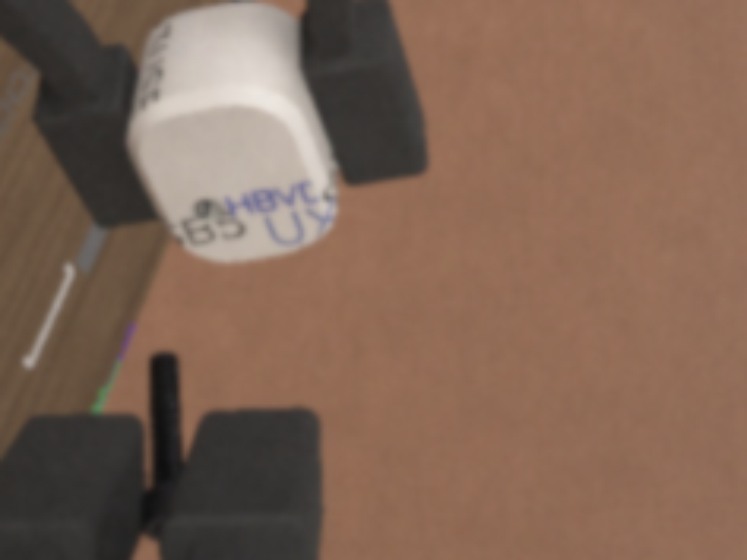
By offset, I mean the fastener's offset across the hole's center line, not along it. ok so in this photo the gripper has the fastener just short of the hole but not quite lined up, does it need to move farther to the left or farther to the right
farther to the right
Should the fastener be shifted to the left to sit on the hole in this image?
No
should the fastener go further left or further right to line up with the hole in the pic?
further right
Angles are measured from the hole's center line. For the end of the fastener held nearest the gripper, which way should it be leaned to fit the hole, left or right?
left
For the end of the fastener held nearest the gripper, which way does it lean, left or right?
right
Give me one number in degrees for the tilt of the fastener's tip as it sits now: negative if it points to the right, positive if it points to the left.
+8°
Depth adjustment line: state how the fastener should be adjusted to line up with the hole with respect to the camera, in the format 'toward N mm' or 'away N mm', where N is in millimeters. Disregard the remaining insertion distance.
away 10 mm
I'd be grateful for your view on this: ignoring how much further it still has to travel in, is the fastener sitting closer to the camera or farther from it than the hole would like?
closer
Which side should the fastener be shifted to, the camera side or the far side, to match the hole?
The far side, 10 mm.
